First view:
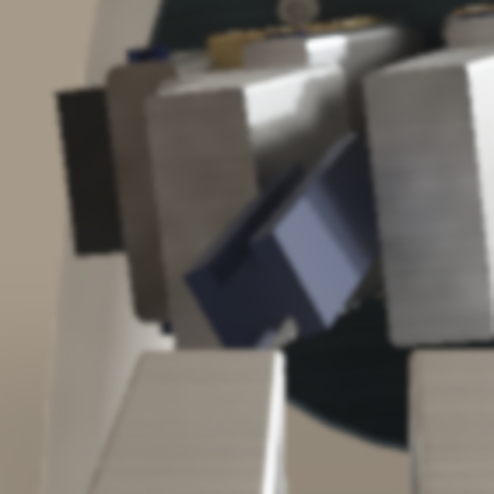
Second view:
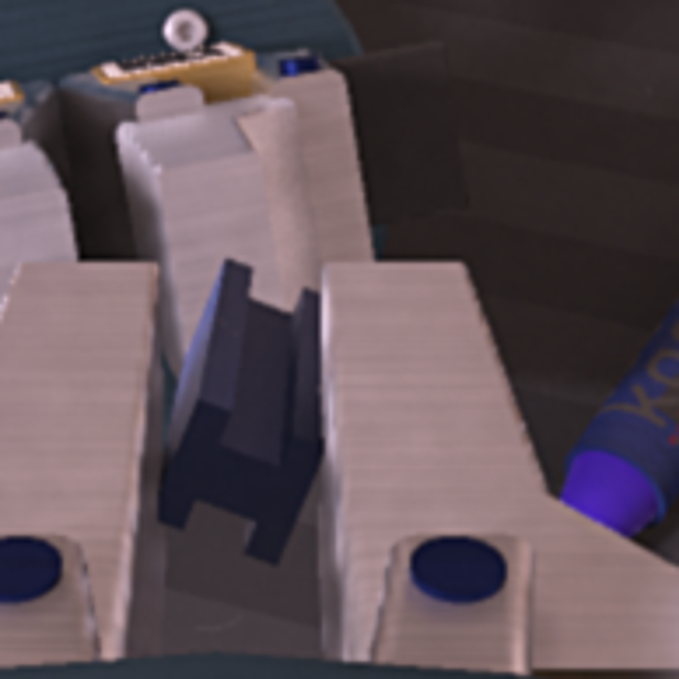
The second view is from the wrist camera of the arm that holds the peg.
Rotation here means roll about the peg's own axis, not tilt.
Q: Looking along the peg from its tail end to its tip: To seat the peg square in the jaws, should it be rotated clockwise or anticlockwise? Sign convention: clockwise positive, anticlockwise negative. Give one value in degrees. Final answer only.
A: -21

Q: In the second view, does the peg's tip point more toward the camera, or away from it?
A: away

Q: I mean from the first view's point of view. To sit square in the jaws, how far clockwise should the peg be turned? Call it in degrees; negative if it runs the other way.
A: +21
